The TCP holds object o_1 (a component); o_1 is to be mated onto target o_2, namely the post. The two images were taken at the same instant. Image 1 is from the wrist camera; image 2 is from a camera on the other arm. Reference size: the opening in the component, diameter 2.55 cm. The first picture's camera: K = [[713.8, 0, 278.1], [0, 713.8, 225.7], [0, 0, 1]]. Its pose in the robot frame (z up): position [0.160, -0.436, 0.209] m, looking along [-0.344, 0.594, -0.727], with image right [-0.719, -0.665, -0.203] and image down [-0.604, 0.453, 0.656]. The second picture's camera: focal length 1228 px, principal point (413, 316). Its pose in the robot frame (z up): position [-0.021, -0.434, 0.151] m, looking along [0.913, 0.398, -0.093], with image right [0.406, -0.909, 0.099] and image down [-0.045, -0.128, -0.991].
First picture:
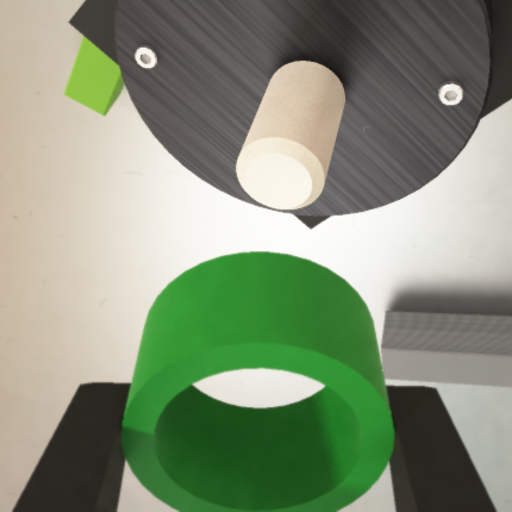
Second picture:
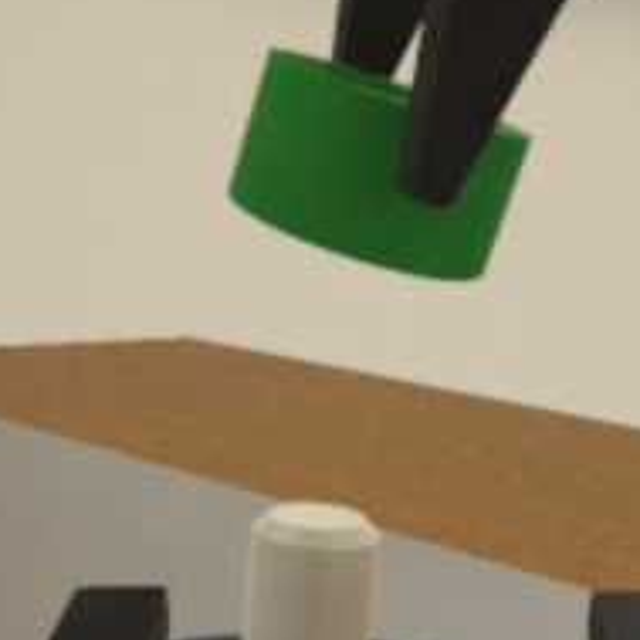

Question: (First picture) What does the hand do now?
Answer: Swing the component's back end 10° left and 12° away from the camera, pivoting on its leading end. Move the component 5 mm left. Then slide it straight on.

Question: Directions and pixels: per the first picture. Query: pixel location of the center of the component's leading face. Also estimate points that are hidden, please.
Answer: (259, 345)

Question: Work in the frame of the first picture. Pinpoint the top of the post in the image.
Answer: (277, 181)

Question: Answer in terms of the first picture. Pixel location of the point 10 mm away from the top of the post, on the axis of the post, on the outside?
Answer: (266, 216)

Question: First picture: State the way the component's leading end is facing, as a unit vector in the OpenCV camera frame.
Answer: [-0.01, -0.54, 0.84]

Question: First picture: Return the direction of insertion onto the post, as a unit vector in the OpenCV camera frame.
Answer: [0.20, -0.66, 0.73]

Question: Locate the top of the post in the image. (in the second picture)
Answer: (318, 515)

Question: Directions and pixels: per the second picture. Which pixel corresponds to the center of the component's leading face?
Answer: (356, 232)

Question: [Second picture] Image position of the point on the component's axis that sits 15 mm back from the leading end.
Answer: (394, 116)

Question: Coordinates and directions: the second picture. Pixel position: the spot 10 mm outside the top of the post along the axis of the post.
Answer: (325, 441)

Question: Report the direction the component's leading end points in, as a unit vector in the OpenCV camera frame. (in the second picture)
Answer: [-0.32, 0.92, 0.23]

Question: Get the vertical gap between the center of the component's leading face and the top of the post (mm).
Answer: 38 mm

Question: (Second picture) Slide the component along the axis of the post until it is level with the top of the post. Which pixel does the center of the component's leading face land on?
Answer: (328, 526)

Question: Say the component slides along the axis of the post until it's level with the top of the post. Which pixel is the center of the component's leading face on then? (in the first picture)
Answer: (305, 184)

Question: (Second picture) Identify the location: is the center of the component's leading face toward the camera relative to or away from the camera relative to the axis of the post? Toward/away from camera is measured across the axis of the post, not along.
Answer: toward
